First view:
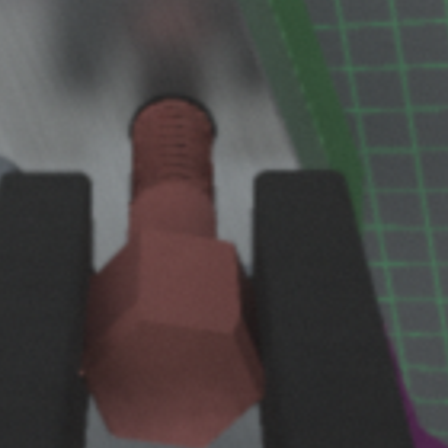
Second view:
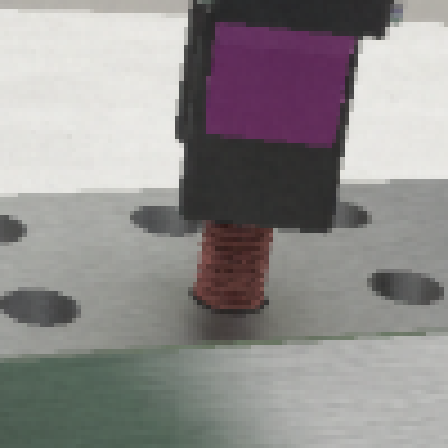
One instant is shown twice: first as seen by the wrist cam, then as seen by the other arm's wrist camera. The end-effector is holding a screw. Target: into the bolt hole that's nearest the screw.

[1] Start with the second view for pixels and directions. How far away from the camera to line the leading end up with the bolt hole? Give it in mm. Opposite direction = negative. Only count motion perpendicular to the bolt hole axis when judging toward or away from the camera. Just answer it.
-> 0

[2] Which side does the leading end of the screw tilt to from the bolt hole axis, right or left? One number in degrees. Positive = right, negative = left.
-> 0

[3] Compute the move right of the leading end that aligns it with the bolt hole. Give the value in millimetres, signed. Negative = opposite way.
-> 0

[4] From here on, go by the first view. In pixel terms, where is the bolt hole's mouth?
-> (172, 131)

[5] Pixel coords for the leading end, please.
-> (172, 132)

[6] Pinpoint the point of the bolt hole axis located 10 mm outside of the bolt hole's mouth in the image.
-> (173, 192)

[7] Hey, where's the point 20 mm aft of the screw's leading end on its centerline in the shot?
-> (172, 267)

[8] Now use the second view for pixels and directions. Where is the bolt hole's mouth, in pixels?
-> (228, 296)

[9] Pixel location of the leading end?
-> (228, 295)

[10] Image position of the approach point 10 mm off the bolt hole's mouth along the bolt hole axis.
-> (237, 230)

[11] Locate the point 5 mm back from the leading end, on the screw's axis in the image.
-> (233, 262)

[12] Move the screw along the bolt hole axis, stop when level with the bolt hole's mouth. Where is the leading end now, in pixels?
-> (228, 296)

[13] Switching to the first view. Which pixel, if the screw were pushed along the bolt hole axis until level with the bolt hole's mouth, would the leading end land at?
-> (172, 131)
